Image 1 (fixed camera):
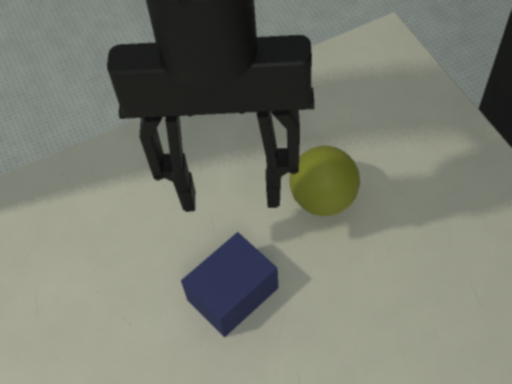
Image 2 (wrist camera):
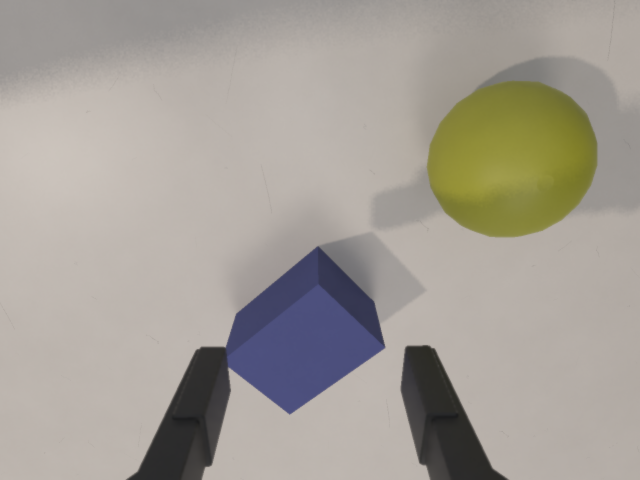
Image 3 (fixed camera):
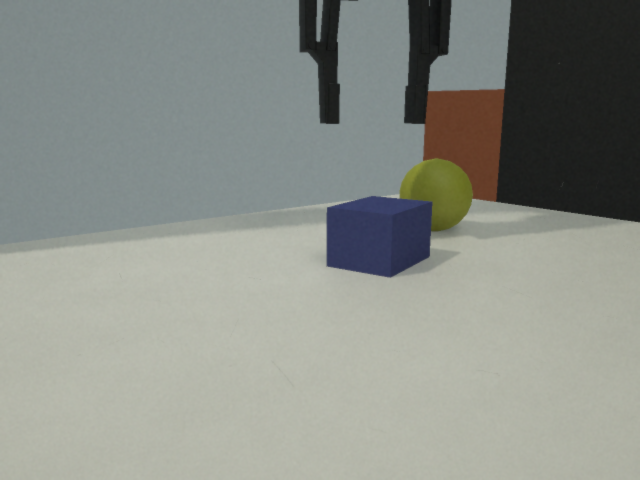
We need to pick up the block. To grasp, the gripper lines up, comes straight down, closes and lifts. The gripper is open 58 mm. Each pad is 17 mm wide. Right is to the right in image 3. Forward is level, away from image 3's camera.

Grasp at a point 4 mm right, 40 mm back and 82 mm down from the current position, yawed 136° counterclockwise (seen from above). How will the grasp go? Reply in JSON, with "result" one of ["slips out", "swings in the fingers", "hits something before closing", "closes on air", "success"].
{"result": "success"}
